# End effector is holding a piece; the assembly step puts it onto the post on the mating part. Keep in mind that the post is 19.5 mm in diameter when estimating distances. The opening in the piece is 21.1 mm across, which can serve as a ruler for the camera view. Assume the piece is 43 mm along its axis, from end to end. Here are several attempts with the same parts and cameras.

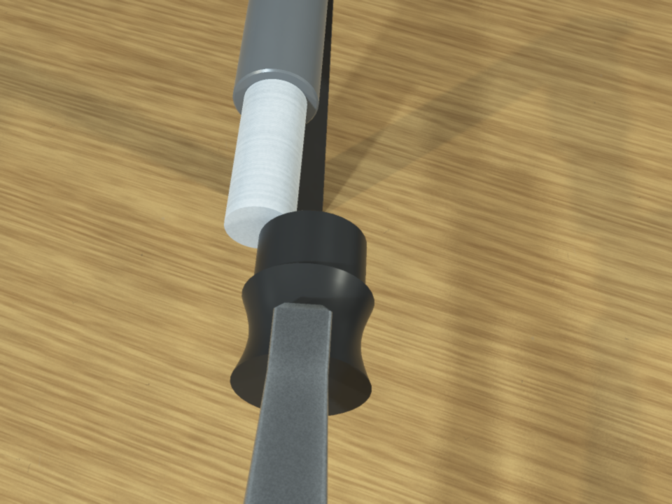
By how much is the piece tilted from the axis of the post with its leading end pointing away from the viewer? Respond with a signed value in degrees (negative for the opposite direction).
0.0
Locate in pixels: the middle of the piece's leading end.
[312, 243]
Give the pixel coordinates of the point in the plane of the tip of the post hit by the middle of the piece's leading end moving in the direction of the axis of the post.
[313, 231]
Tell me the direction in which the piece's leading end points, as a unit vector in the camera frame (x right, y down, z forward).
[0.05, -0.81, 0.58]

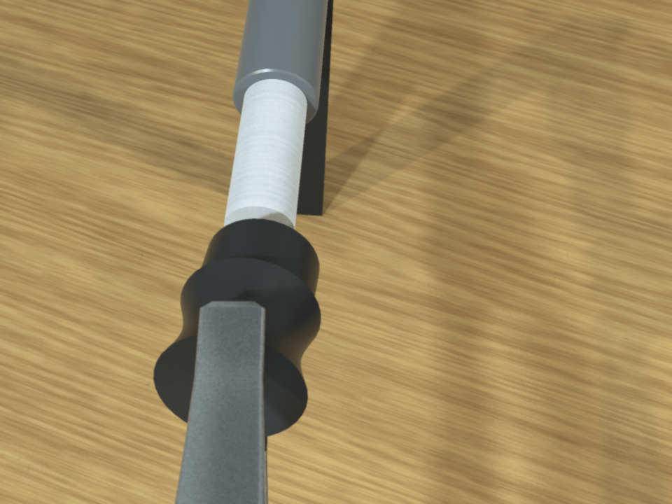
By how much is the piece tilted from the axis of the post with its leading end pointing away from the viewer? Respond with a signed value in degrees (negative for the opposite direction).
14.4
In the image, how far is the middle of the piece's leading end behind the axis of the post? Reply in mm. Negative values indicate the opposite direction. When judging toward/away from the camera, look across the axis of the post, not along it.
-5.8
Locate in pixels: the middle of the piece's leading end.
[263, 263]
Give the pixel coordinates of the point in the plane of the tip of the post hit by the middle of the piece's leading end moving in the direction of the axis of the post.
[269, 216]
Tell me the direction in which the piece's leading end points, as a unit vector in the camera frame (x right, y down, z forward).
[0.10, -0.63, 0.77]

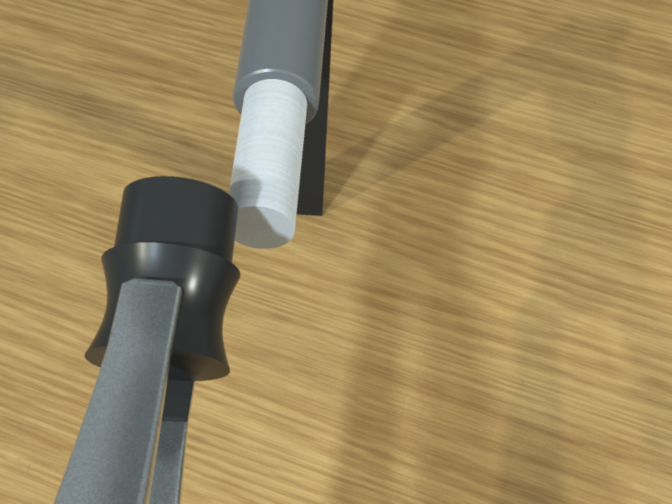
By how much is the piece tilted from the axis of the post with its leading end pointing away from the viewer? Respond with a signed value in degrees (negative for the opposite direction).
-13.9
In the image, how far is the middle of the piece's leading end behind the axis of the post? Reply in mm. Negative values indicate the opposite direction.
-11.1
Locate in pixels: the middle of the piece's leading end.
[181, 201]
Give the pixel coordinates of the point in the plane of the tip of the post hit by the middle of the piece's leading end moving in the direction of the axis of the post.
[183, 190]
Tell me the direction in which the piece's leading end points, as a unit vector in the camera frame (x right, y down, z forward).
[0.06, -0.93, 0.36]

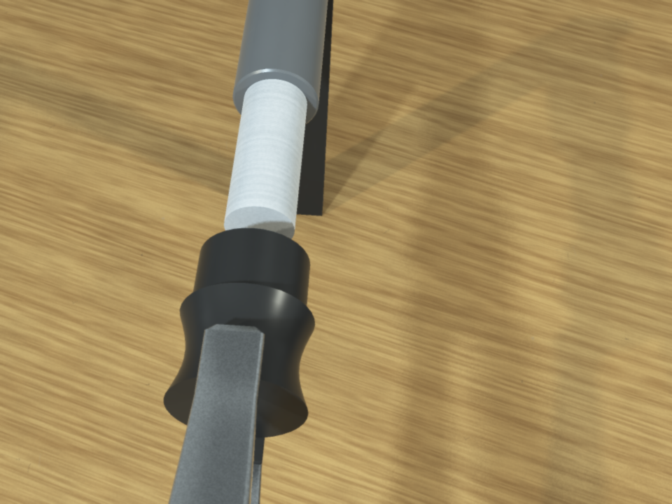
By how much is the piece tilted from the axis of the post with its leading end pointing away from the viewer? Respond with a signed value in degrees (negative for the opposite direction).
0.0
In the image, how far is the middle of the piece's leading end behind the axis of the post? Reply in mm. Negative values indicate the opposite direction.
0.0
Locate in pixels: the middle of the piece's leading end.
[255, 260]
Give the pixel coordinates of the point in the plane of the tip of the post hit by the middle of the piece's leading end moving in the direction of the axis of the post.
[259, 228]
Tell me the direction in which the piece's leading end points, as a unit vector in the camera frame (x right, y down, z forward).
[0.05, -0.81, 0.58]

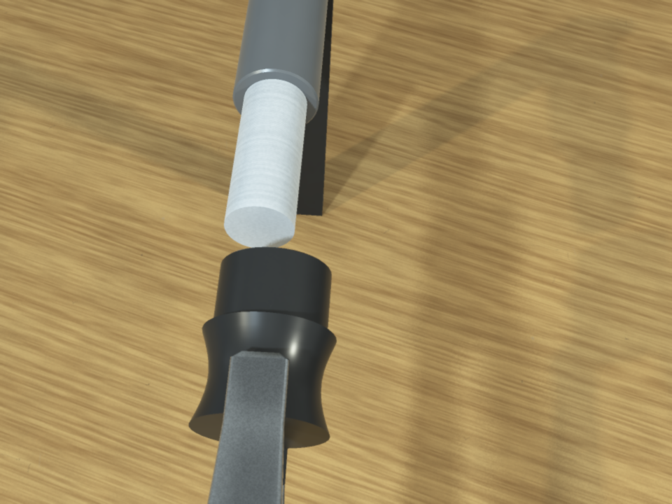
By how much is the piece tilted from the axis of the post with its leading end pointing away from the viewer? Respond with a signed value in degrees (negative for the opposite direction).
-10.0
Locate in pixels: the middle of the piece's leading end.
[276, 270]
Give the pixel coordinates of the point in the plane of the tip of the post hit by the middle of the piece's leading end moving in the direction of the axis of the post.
[281, 229]
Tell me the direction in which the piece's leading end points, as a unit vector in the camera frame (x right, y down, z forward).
[0.06, -0.90, 0.43]

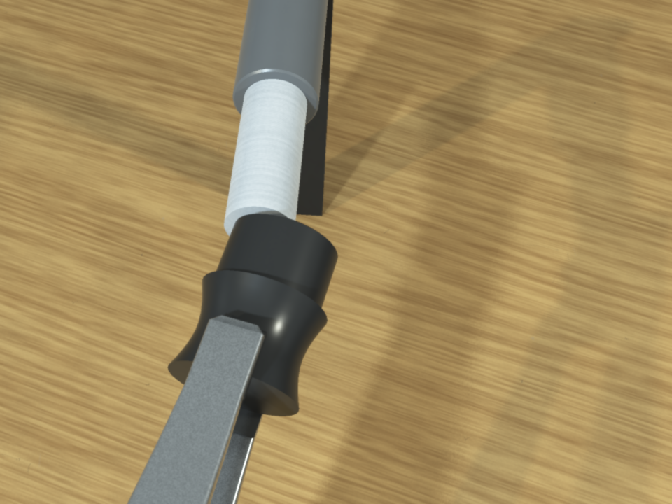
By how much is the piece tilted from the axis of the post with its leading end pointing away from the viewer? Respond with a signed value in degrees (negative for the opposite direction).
-11.0
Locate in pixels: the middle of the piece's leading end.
[286, 241]
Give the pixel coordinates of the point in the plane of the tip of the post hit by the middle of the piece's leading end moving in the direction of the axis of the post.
[287, 229]
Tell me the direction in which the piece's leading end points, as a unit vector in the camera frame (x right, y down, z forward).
[0.28, -0.86, 0.42]

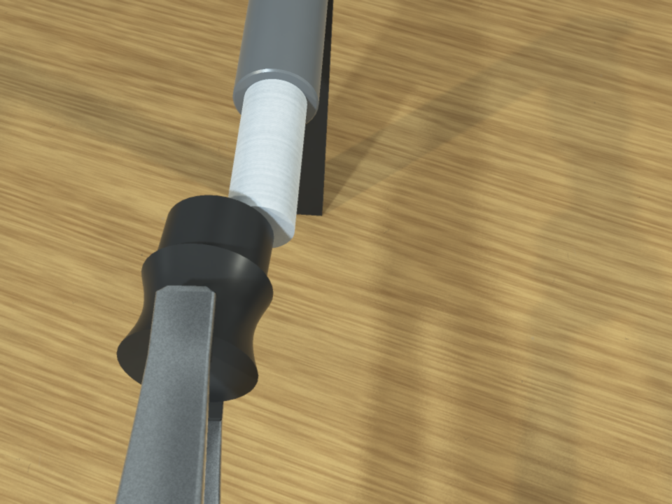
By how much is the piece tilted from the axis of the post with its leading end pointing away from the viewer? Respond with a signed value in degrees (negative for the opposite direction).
2.3
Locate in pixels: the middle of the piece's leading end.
[220, 230]
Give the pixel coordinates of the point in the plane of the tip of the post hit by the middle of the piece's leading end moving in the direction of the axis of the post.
[221, 225]
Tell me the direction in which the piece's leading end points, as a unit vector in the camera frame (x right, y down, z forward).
[0.10, -0.78, 0.62]

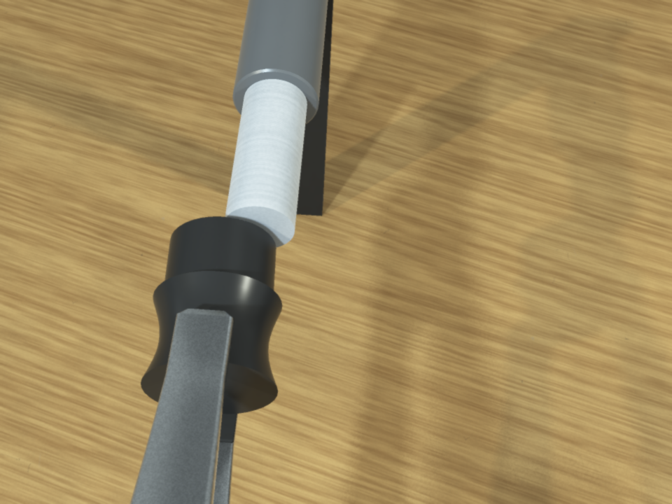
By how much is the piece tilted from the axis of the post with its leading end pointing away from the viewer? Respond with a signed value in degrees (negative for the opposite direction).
-2.9
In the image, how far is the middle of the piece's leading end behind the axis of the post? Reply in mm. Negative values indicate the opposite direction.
8.4
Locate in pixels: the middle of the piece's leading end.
[223, 245]
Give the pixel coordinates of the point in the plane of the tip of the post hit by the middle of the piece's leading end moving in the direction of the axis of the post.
[224, 240]
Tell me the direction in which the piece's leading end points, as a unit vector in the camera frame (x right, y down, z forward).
[0.01, -0.85, 0.53]
